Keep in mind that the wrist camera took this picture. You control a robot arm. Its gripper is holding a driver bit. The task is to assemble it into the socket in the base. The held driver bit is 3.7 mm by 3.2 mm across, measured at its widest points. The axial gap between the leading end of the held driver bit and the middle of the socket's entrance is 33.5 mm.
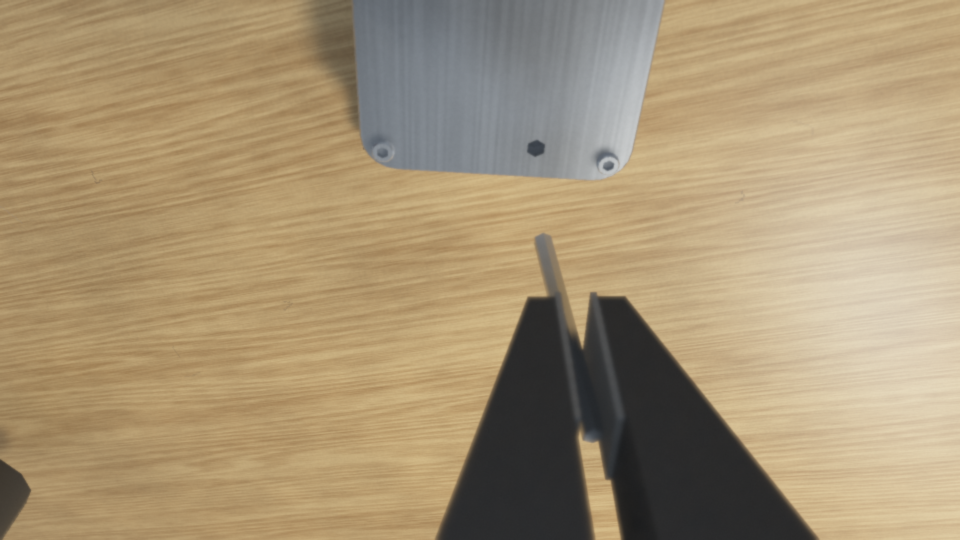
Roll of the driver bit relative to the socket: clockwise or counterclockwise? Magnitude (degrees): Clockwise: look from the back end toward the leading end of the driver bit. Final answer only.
3° counterclockwise
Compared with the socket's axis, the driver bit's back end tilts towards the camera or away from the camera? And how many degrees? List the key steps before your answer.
Leading end at (542, 239)
30 mm back along its center line: (573, 358)
If it were straight, that would be at (551, 347)
The difference has a component of 13.8 px away from the camera
At about 4.27 px/mm, that's 13.8 / 4.27 = 3.2 mm
Its back end leans asin(3.2 / 30) = 6° that way, so its leading end points towards the camera
=> 6° away
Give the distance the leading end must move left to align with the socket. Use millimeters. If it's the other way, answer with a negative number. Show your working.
Leading end at (542, 239), socket at (536, 148)
Gap along the axis ≈ 33.5 mm
Pushed straight in, it lands at (535, 154)
Its miss has a component of 1.4 px left
Scale that way ≈ 4.28 px/mm
Offset = 1.4 / 4.28 = 0.3 mm
=> -0.3
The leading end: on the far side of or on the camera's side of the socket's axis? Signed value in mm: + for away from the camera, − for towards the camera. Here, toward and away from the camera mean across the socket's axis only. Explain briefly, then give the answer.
Leading end at (542, 239), socket at (536, 148)
Gap along the axis ≈ 33.5 mm
Pushed straight in, it lands at (535, 154)
Its miss has a component of 6.4 px away from the camera
Scale that way ≈ 3.76 px/mm
Offset = 6.4 / 3.76 = 1.7 mm
=> 1.7
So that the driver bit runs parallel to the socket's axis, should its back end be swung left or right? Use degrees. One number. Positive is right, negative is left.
-7
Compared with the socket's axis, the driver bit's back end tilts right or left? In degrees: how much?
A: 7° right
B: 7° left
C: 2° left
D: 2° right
A
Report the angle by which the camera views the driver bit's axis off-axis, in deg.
43
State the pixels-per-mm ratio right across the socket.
4.3
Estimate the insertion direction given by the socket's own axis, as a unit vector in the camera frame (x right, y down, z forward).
[0.02, -0.62, 0.78]
